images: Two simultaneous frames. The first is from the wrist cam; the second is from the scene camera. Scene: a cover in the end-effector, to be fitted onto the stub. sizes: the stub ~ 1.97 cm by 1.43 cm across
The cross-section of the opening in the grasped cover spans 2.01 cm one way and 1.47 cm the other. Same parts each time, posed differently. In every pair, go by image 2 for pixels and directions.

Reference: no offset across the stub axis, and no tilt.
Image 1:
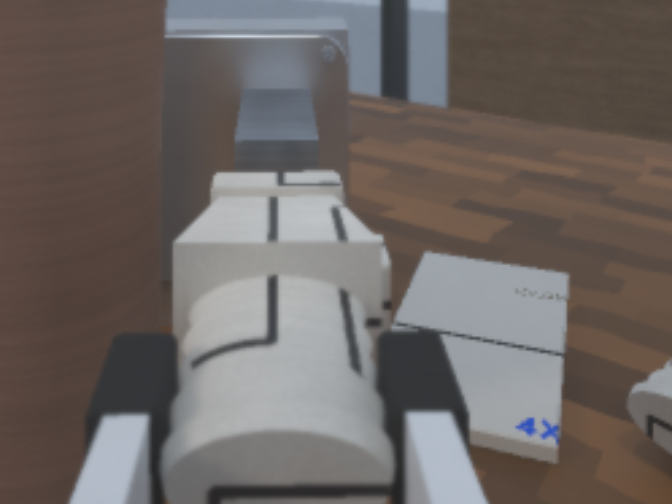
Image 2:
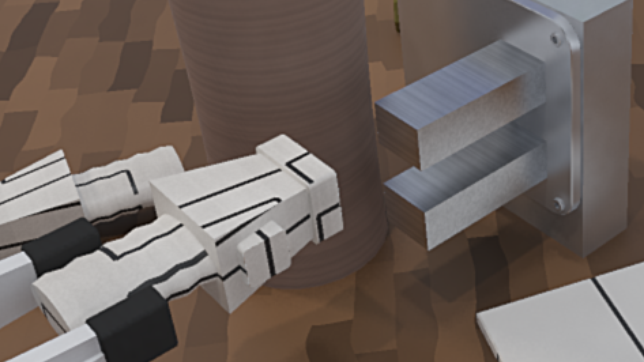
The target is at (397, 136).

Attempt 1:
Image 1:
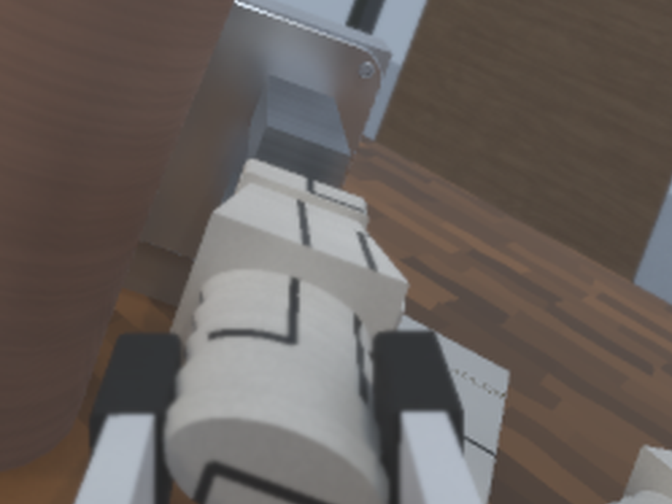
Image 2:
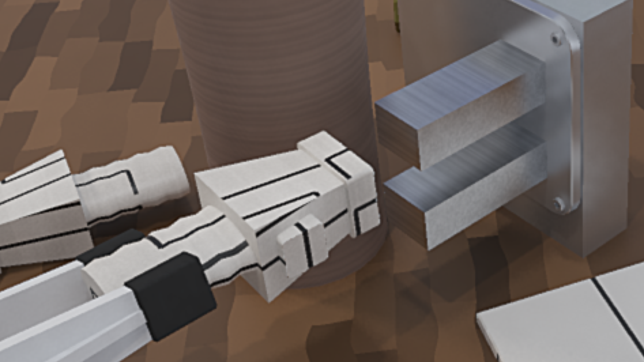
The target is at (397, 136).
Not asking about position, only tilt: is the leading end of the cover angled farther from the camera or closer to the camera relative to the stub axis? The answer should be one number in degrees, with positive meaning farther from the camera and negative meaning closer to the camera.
-2
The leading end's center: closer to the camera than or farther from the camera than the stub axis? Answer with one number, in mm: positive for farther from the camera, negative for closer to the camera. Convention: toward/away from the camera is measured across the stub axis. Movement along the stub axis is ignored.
3.4
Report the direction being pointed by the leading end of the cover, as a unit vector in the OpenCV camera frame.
[0.76, -0.36, 0.55]

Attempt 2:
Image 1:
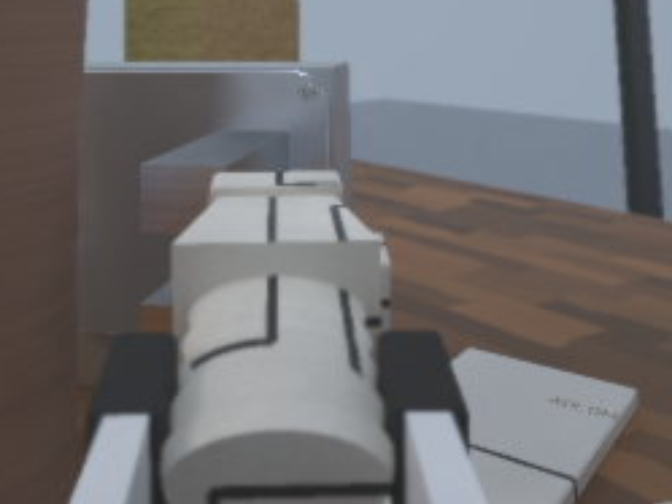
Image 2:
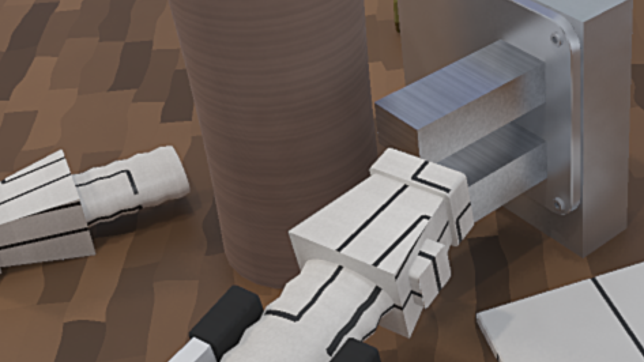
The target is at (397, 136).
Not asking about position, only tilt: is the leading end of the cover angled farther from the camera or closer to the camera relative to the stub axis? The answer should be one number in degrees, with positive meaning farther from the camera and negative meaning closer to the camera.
7
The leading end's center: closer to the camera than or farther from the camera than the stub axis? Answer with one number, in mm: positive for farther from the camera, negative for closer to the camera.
-16.1
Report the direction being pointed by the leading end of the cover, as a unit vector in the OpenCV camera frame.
[0.49, -0.57, 0.65]
